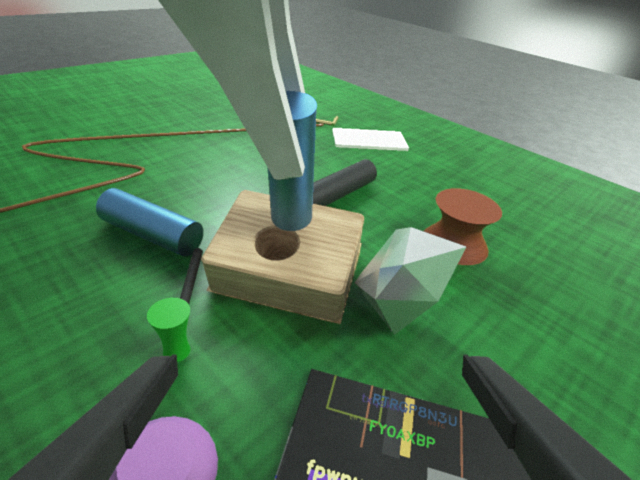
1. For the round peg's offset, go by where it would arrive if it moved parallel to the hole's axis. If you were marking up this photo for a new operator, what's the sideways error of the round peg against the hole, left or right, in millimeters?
Right, 9 mm
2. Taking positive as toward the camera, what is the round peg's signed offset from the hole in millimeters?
-12 mm
